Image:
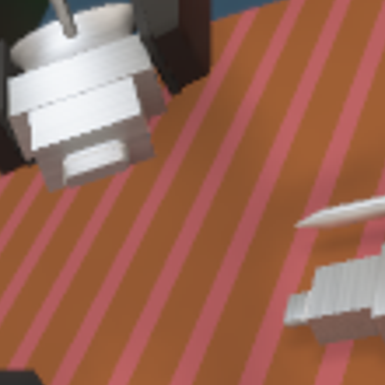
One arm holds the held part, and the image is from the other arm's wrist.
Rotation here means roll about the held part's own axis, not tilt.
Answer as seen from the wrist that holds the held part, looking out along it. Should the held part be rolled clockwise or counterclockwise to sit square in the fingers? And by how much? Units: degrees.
Clockwise, 9 deg

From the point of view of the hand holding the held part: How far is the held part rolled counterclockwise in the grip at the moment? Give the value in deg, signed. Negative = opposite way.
+9

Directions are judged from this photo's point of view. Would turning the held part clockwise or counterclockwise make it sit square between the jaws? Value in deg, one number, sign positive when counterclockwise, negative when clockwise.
+9

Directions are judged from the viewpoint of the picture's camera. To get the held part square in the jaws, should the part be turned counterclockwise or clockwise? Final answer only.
Counterclockwise
